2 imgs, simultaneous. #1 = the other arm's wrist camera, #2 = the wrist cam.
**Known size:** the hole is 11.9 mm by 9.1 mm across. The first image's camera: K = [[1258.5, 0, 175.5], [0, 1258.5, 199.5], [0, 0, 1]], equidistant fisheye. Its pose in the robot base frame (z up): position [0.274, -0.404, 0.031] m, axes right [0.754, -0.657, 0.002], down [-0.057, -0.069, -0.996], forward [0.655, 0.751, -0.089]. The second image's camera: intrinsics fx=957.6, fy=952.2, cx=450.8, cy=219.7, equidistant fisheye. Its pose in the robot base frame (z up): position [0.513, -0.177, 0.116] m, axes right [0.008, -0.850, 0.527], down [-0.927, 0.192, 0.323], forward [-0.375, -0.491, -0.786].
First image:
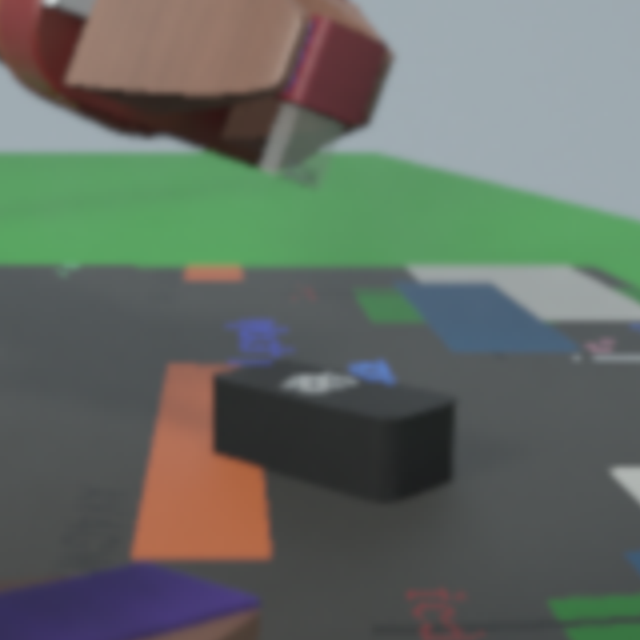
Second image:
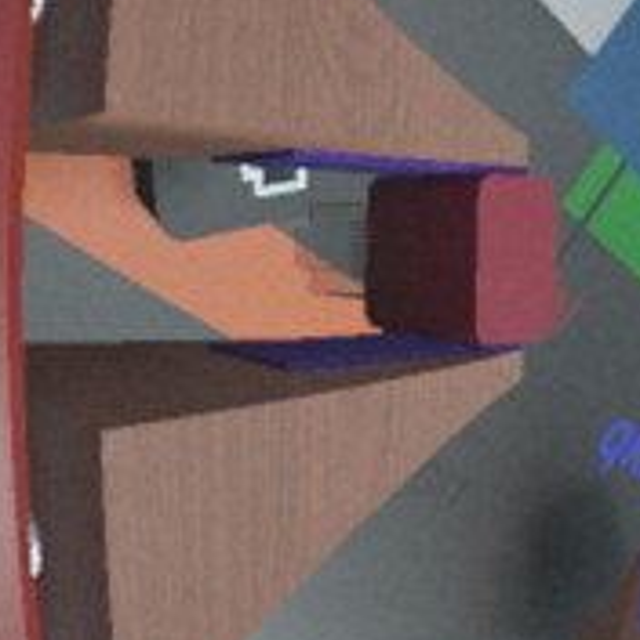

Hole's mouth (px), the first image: (321, 383)
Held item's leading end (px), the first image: (289, 180)
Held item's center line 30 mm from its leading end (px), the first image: (339, 45)
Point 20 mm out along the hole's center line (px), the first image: (323, 288)
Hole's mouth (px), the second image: (279, 152)
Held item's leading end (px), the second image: (328, 248)
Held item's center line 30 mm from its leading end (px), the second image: (492, 258)
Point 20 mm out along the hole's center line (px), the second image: (328, 186)
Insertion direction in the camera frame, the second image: [-0.53, -0.32, 0.79]
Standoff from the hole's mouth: 41.4 mm
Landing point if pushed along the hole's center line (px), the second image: (224, 162)
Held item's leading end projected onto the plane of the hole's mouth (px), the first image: (286, 375)
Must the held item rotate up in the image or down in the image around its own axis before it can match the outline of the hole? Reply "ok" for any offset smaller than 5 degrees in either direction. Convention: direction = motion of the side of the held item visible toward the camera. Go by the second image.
Down
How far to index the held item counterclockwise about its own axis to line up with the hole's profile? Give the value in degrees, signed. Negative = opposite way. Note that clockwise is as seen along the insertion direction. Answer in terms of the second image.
14
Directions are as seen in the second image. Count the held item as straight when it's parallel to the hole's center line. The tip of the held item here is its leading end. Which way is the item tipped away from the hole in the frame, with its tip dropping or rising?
dropping
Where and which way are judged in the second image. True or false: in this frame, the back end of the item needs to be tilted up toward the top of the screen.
False
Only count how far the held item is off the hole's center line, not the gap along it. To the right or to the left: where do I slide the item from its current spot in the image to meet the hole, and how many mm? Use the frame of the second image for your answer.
To the right, 9.9 mm
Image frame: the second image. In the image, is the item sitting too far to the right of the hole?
No
